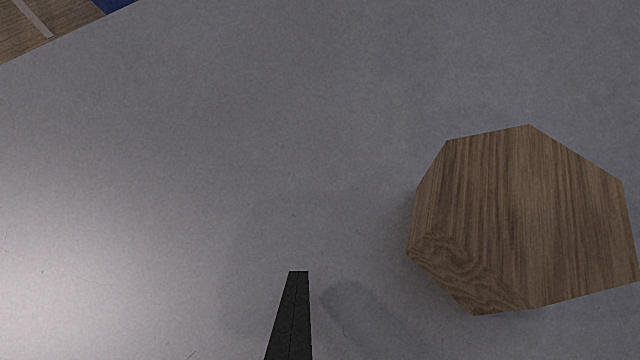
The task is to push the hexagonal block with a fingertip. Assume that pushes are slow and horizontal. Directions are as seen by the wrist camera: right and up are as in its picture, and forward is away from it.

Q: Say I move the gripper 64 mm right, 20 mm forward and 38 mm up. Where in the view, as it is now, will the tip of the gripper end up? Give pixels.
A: [433, 190]

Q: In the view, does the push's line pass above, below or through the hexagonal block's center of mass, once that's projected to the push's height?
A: Above it

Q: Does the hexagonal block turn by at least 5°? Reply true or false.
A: true

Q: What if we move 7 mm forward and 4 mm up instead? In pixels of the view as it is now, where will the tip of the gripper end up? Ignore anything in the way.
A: [300, 267]

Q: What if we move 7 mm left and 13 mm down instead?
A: [283, 311]

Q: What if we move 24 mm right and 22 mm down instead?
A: [354, 332]

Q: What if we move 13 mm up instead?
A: [300, 251]

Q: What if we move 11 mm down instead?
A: [299, 308]
